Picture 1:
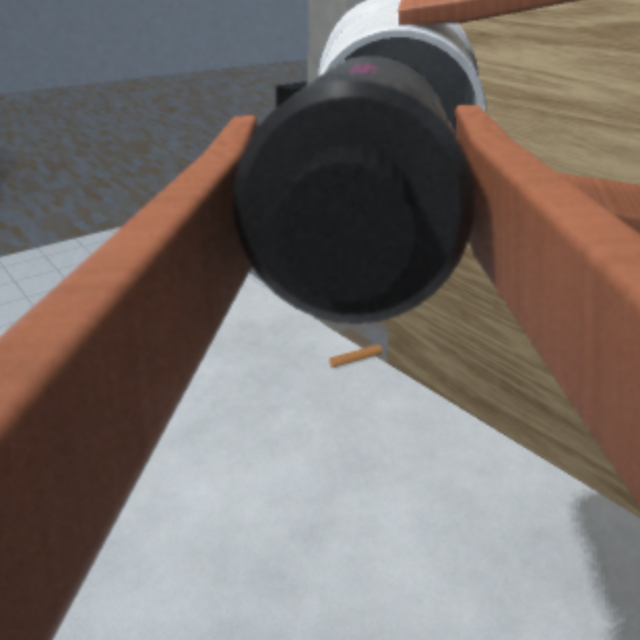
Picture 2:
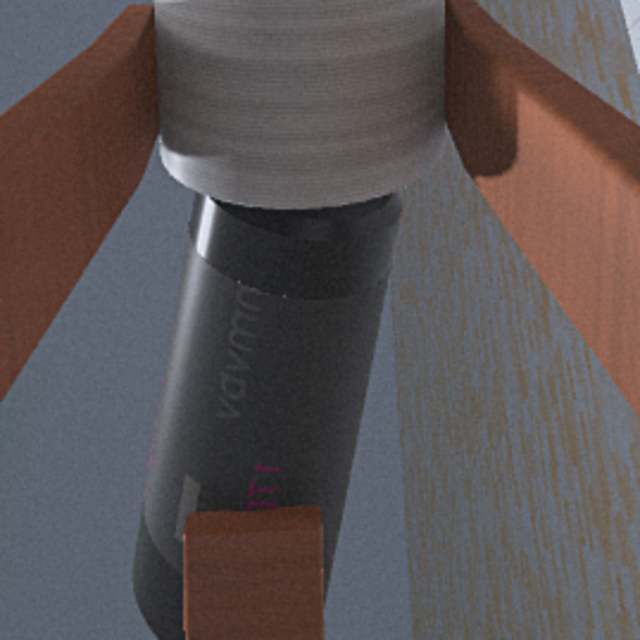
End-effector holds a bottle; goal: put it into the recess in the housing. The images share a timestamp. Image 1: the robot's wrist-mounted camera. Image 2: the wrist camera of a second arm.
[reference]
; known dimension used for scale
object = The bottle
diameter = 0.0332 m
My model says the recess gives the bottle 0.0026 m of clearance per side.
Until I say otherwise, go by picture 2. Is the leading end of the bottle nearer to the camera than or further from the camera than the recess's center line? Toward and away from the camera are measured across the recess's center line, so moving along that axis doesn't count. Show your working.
Picture 2: leading end at (303,172), recess at (303,140)
Picture 1: leading end at (373,124), recess at (399,113)
Let g be the gap along the axis, d the offset away from picture 2's camera, and s the offset to the right in picture 2
s ≈ -0.2 mm
In picture 2 it looks 4.9 mm out along the axis: 0.92 g - 0.4 d = 4.9
In picture 1 it looks -6.1 mm across the axis (right is positive): -1.0 d + 0.02 s = -6.1
Solving: g = 8.0 mm, d = 6.1 mm
Answer: Further
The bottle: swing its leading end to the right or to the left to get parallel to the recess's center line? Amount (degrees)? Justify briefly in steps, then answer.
Leading end at (303,172)
50 mm back along its center line: (251,455)
If it were straight, that would be at (309,458)
The difference has a component of 57.8 px to the left
At about 6.0 px/mm, that's 57.8 / 6.0 = 9.6 mm
Its back end leans asin(9.6 / 50) = 11° that way, so its leading end points to the right
Answer: 11 degrees left
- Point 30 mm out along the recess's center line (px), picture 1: (400,160)
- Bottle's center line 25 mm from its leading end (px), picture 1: (368,143)
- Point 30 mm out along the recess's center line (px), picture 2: (307,324)
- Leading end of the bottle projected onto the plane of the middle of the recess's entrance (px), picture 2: (302,124)
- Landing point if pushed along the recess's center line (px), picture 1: (374,113)
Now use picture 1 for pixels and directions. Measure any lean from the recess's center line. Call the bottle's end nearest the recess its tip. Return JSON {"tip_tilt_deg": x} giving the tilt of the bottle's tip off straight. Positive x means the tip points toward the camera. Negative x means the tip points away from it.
{"tip_tilt_deg": -11}
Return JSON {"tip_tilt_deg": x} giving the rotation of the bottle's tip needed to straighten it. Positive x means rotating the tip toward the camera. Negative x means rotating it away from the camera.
{"tip_tilt_deg": 11}
